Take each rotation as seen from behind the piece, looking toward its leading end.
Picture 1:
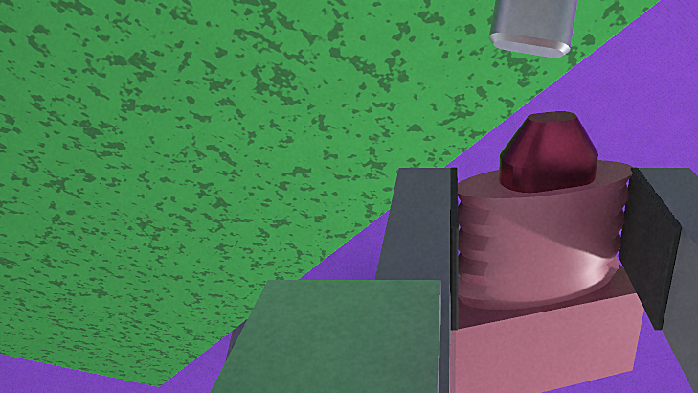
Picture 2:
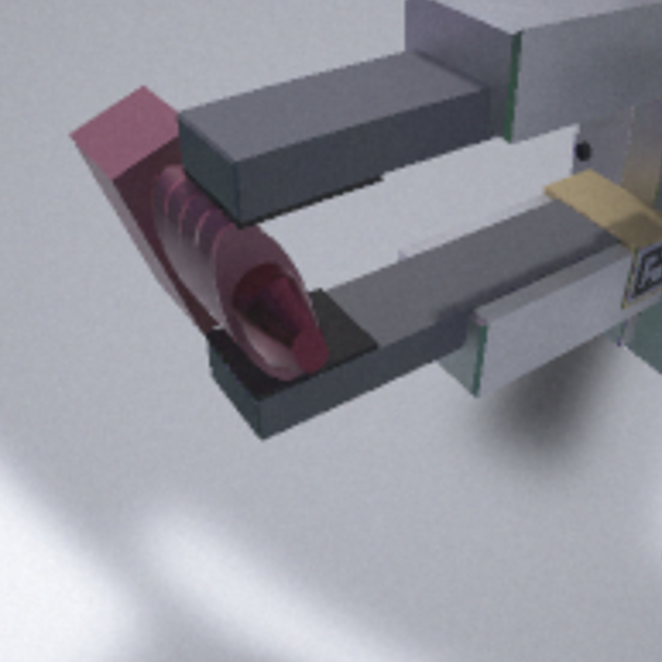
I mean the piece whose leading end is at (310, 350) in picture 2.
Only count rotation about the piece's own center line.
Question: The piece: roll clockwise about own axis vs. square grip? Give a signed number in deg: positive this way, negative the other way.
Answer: 17.6
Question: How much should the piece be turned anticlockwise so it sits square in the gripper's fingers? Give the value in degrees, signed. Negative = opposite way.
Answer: 17.6
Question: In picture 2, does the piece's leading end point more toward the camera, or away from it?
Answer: toward
